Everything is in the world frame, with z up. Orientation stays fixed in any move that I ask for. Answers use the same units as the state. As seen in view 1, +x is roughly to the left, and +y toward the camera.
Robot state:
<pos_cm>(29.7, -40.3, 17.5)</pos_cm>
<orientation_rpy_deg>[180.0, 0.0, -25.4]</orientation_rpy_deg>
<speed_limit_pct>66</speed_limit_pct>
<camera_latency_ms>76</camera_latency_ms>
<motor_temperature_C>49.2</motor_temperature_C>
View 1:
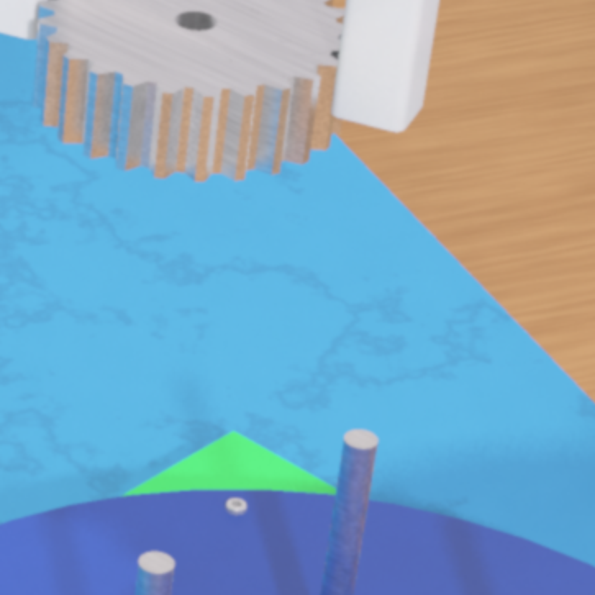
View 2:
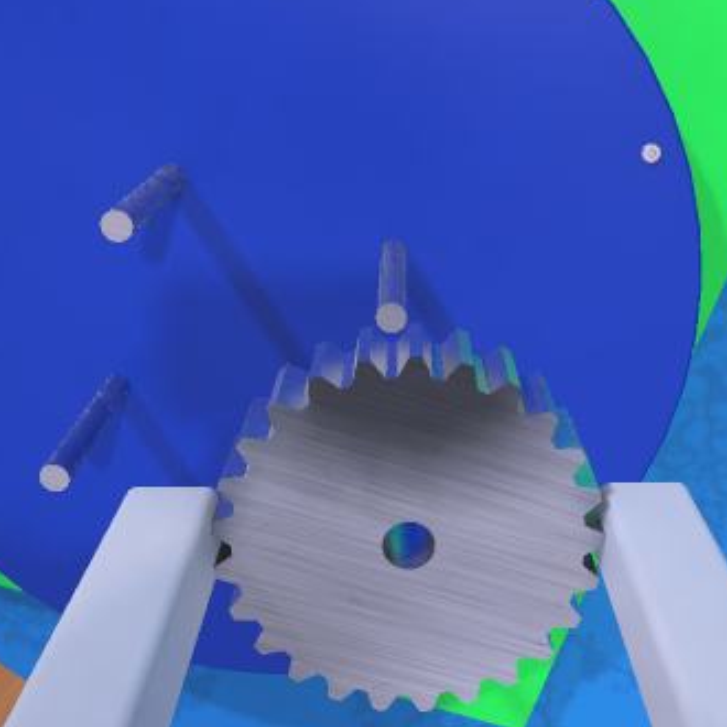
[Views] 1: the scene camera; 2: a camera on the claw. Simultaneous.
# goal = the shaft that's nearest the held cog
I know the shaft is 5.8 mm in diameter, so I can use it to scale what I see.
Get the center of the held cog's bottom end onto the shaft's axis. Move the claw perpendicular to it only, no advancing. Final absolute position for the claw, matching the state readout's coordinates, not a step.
(29.4, -40.2, 17.5)
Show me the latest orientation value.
[180.0, 0.0, -25.4]
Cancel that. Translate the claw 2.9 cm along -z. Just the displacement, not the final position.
(0.0, 0.0, -2.9)
